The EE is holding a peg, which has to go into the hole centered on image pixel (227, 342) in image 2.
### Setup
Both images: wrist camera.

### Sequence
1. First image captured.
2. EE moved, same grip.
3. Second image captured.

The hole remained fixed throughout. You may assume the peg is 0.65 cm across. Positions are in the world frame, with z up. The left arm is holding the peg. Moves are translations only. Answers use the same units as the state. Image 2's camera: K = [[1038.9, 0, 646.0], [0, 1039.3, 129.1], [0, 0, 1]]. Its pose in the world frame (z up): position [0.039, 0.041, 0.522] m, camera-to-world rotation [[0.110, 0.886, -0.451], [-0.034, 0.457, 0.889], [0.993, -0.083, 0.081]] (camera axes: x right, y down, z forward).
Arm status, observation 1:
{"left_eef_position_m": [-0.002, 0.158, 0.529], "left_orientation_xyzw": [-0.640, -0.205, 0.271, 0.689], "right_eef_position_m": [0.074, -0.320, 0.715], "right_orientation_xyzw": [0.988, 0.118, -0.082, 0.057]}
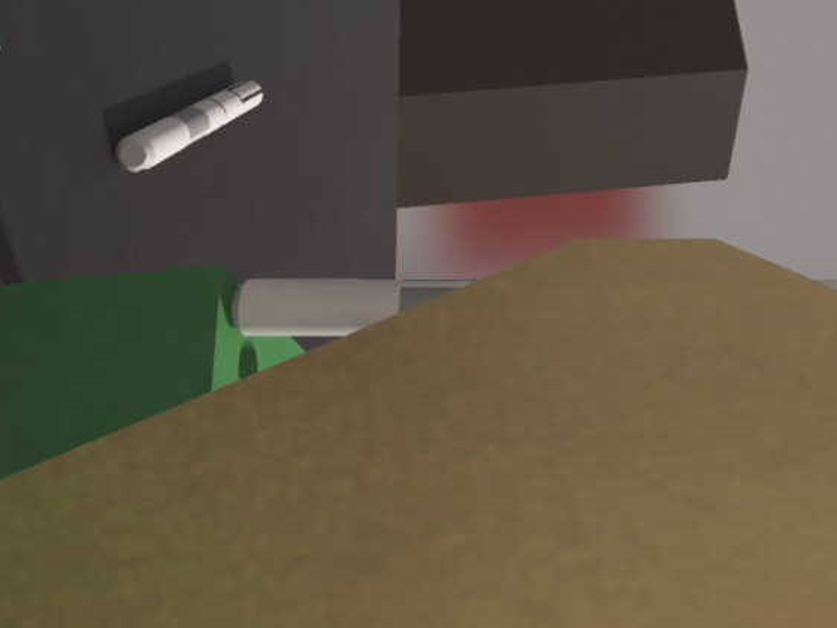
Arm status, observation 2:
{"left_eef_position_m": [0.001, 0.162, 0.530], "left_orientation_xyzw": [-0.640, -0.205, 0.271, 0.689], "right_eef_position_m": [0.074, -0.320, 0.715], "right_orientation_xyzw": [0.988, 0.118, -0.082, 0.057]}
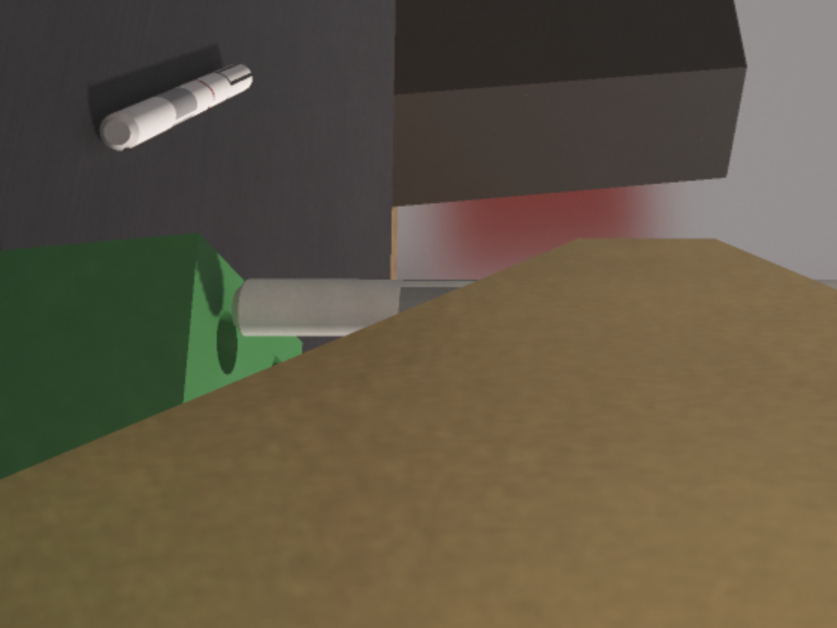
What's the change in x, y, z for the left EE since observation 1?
[0.003, 0.004, 0.001]

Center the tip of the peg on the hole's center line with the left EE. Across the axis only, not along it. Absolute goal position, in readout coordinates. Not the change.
[0.004, 0.165, 0.530]

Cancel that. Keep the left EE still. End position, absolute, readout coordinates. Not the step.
[0.001, 0.162, 0.530]
